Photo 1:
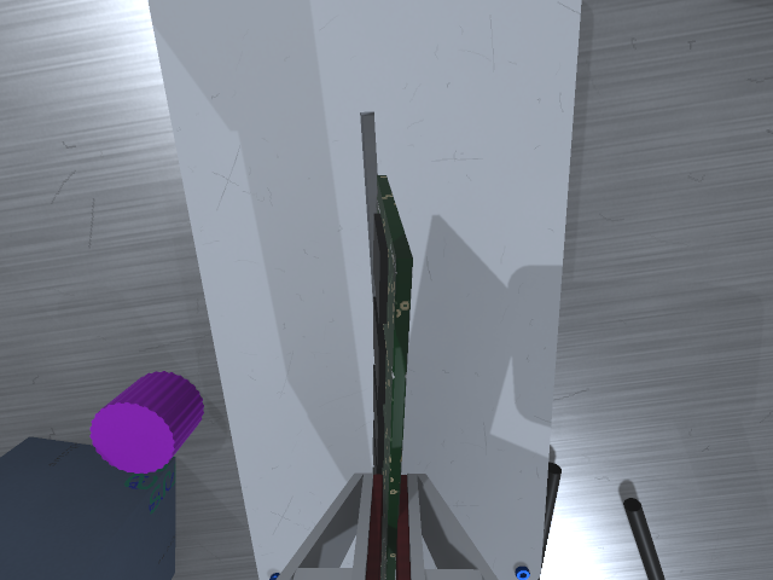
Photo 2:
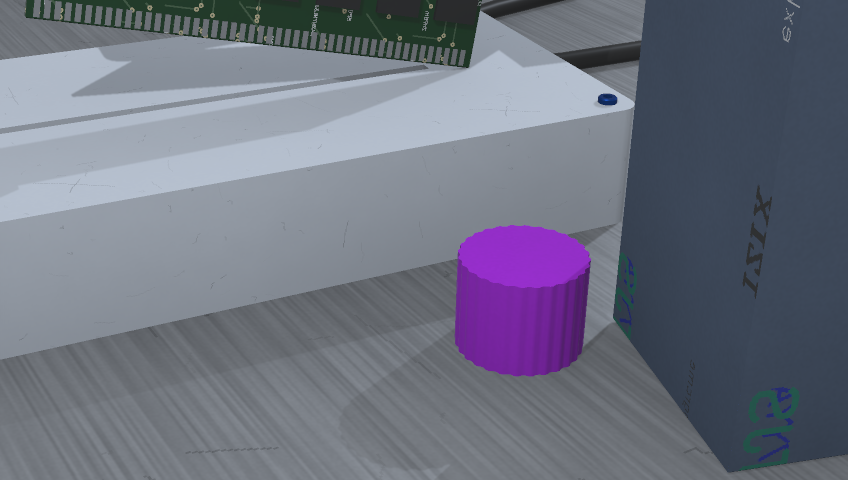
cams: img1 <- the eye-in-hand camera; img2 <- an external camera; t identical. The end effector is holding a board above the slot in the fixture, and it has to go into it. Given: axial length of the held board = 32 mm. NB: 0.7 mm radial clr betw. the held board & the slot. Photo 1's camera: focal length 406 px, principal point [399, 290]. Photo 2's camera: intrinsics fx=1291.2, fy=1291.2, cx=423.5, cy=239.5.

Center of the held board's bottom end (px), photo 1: [378, 398]
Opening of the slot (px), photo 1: [381, 336]
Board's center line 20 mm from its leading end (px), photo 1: [385, 478]
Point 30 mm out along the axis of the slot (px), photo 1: [372, 405]
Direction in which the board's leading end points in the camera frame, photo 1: [-0.11, -0.49, 0.86]
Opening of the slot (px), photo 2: [218, 98]
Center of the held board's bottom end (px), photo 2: [263, 44]
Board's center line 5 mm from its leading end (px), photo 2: [266, 21]
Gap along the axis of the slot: 1.09 cm
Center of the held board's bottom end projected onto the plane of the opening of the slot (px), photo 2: [265, 92]
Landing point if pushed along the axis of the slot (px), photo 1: [381, 374]
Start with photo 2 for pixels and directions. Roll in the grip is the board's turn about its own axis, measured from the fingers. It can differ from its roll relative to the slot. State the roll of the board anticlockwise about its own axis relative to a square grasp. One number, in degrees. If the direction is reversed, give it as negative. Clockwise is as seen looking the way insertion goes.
-1
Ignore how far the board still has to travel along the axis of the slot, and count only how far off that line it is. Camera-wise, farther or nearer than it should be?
Farther
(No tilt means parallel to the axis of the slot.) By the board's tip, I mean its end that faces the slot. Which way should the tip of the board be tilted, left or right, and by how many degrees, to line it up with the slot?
Right, 11 degrees
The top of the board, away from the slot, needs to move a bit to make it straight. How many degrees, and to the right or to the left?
11° to the left
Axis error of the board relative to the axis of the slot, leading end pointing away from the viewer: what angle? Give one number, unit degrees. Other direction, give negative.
-10
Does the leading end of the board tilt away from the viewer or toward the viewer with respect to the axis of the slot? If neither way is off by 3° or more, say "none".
Toward
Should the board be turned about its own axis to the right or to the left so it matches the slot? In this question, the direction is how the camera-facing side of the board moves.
Right
